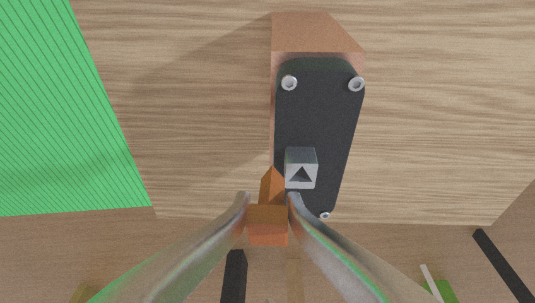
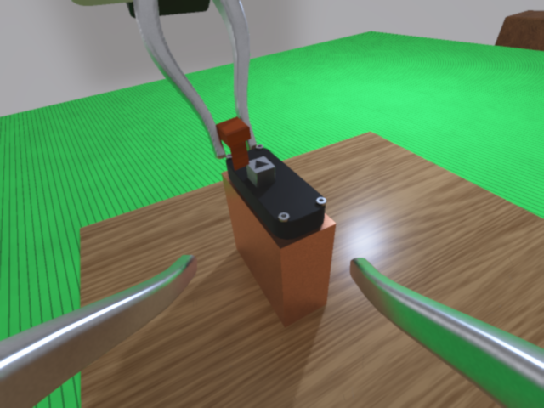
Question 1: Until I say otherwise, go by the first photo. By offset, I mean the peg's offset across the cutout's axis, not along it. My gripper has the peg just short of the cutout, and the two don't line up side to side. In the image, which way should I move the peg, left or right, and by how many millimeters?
Right, 13.4 mm
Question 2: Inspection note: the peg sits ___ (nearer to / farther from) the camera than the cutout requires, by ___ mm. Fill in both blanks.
Nearer to, 5.0 mm
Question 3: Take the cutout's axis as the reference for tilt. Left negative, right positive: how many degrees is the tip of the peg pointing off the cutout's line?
4.6°
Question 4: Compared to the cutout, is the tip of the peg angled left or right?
Right.
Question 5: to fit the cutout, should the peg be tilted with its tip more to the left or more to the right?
left
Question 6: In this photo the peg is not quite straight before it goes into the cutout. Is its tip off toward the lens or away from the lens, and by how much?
Toward the lens, 5.1°
